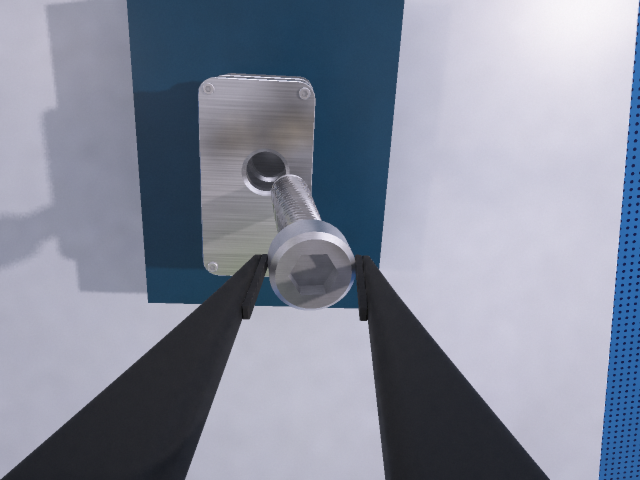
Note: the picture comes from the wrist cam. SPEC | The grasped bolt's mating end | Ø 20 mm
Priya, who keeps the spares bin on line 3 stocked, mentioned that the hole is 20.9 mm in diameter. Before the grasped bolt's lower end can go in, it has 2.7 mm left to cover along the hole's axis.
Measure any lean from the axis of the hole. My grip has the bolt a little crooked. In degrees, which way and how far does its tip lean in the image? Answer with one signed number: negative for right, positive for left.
6°

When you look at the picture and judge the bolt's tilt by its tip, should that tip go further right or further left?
The tip should go further right.

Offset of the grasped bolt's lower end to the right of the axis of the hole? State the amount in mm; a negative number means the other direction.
12.2

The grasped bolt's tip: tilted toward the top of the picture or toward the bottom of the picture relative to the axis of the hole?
Up

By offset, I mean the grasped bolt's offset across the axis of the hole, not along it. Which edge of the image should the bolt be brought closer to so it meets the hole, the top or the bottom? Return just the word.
top

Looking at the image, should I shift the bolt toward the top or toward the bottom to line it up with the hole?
Shift it toward the top of the image.
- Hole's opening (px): (265, 172)
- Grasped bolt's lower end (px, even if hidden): (289, 191)
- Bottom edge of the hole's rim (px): (266, 191)
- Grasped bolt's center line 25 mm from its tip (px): (294, 207)
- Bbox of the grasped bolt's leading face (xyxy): [272, 175, 306, 208]
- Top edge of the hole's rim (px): (264, 152)
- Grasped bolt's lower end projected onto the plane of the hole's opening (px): (289, 190)
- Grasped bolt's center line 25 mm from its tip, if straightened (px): (288, 205)
